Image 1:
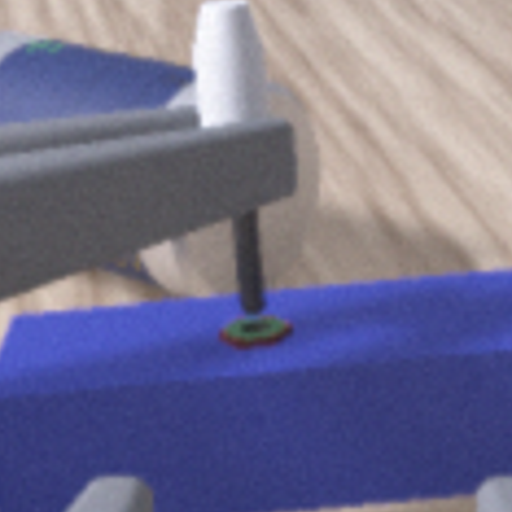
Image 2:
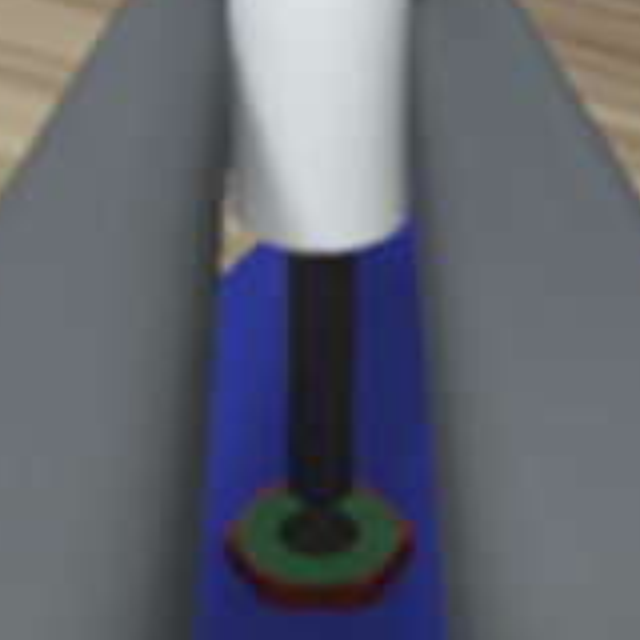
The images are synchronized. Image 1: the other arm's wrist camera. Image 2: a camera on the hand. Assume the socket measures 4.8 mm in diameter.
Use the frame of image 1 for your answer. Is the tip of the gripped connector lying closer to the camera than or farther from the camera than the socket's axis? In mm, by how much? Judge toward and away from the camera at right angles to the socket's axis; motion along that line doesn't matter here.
closer, 0.1 mm
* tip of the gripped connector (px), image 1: (253, 312)
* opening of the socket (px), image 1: (255, 327)
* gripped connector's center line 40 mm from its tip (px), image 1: (229, 51)
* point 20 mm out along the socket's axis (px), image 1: (243, 200)
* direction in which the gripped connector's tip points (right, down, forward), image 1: [0.08, 0.97, 0.22]
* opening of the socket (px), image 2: (318, 532)
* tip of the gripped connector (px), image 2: (320, 494)
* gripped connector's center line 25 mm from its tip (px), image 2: (320, 88)
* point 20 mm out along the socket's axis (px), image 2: (318, 211)
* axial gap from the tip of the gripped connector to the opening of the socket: 2.5 mm
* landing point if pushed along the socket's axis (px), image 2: (320, 533)
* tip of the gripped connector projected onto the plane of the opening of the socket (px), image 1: (255, 327)
